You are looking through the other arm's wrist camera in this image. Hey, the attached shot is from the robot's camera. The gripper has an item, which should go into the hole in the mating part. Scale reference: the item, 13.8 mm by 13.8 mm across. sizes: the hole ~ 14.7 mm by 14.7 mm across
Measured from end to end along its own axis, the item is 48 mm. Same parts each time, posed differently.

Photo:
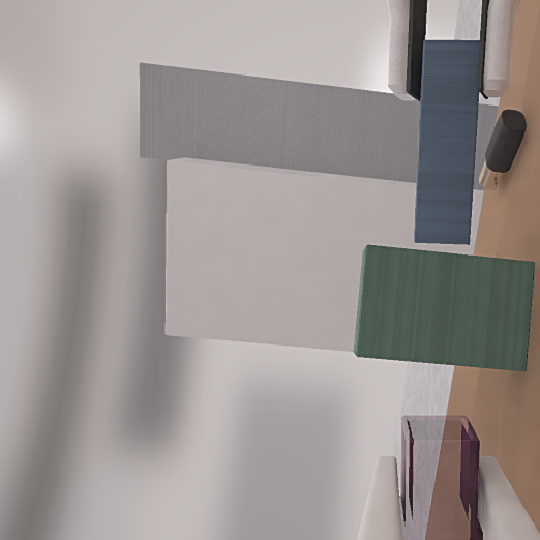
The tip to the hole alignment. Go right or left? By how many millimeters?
0.5 mm right
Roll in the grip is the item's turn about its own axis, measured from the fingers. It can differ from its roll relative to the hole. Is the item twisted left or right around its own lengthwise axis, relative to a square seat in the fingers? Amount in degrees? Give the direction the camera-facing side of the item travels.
16° right
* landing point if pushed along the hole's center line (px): (436, 423)
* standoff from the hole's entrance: 49.4 mm

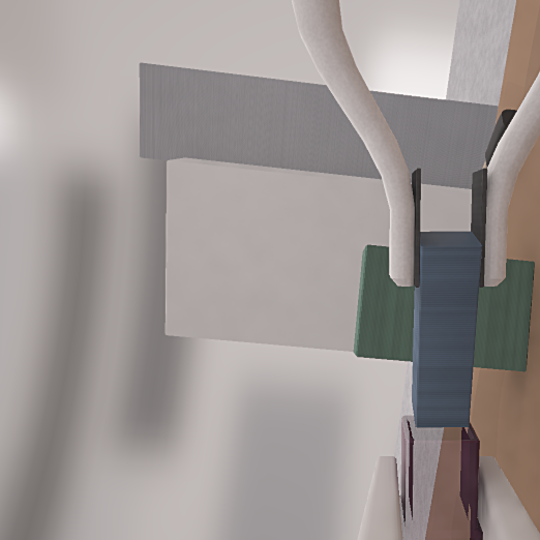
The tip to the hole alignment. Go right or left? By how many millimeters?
0.1 mm left
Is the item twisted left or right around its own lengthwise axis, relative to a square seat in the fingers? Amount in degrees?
0°
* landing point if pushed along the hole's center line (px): (438, 427)
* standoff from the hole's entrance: 4.2 mm

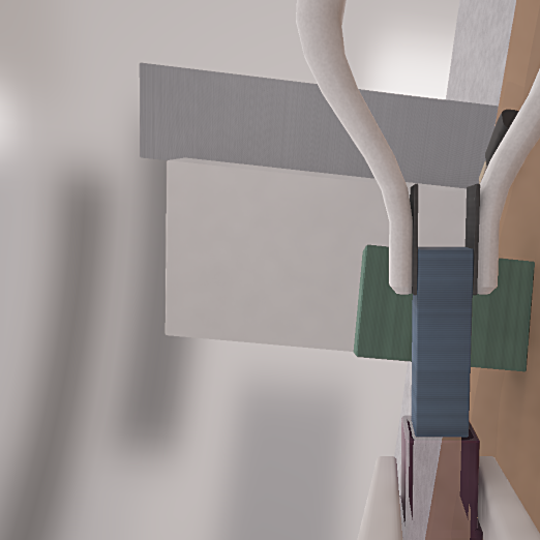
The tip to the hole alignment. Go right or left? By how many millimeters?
0.0 mm
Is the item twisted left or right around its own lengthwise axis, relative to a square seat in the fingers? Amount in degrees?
0°
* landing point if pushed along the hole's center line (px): (438, 427)
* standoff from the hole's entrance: 0.2 mm
